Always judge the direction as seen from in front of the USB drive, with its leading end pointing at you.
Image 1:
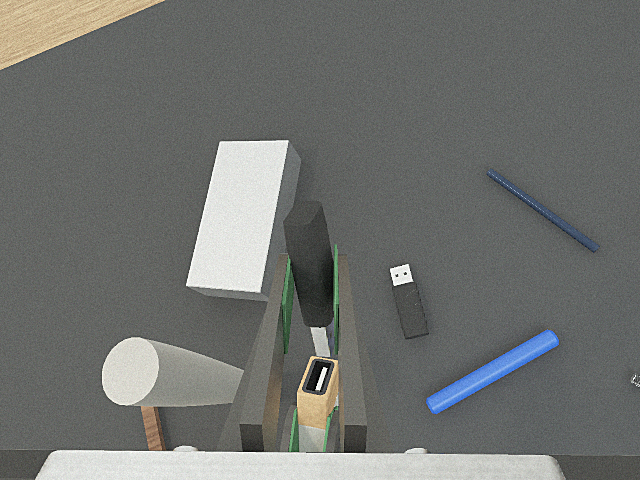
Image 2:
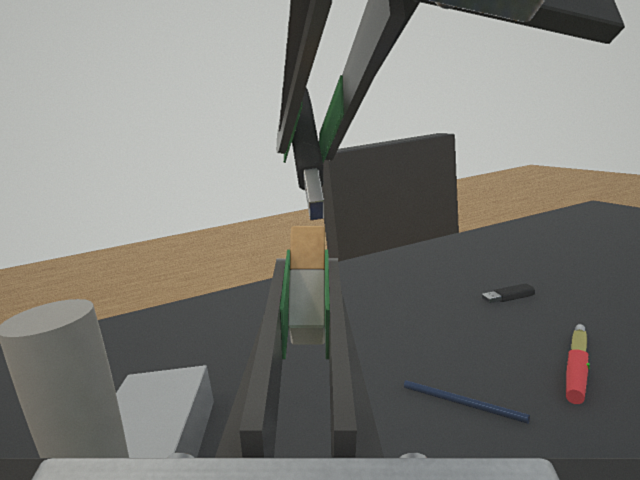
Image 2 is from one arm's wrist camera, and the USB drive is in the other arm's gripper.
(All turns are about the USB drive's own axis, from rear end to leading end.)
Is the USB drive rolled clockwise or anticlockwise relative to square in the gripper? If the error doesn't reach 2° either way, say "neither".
anticlockwise
